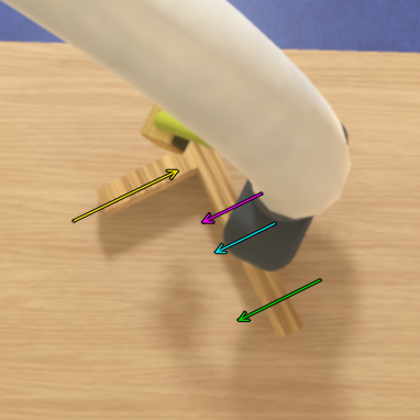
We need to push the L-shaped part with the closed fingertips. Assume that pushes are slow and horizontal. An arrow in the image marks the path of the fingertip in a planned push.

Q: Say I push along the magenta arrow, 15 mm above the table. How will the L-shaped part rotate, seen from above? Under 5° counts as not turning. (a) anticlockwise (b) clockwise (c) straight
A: c
